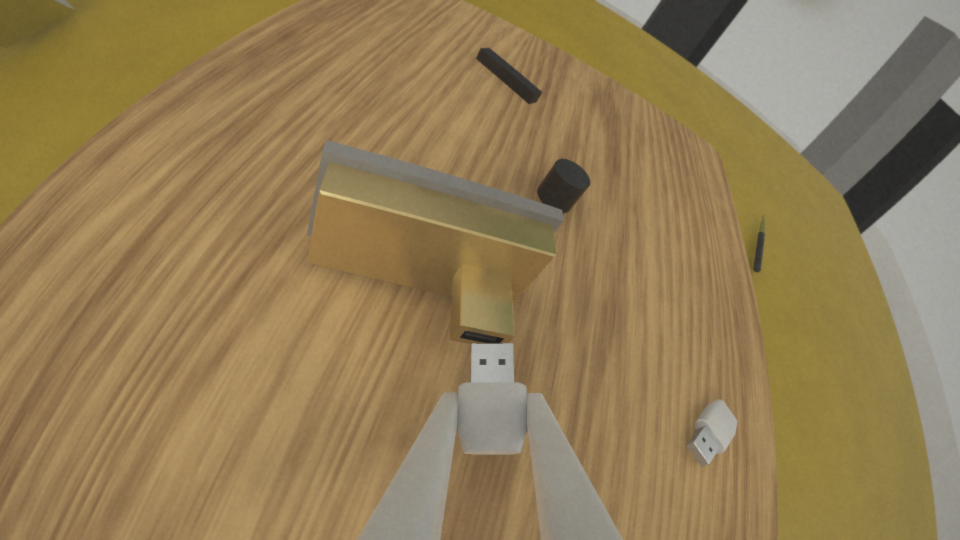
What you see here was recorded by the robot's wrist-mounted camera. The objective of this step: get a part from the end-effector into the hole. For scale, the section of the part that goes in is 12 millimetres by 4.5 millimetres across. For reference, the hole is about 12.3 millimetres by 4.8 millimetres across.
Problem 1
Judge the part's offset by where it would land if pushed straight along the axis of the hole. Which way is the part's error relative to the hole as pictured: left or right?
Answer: Right
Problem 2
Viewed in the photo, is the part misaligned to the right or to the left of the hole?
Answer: Right
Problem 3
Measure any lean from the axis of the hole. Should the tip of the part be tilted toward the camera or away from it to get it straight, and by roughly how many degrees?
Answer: Away from the camera, 7°
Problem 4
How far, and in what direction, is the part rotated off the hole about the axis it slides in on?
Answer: 24 degrees counterclockwise
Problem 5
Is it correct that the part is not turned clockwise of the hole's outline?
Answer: Yes
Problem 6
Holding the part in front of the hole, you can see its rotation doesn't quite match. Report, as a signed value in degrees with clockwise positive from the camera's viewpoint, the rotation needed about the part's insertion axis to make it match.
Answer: +24 degrees
